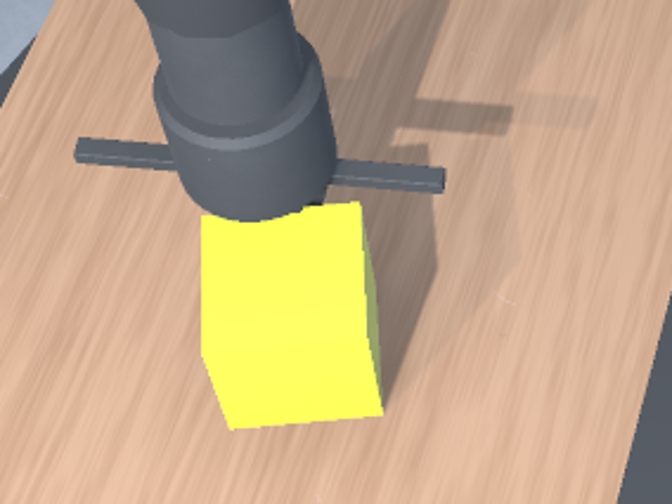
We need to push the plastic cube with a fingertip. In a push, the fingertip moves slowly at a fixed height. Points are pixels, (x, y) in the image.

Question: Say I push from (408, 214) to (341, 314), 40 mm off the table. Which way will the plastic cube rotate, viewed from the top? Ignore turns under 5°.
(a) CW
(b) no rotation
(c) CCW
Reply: a
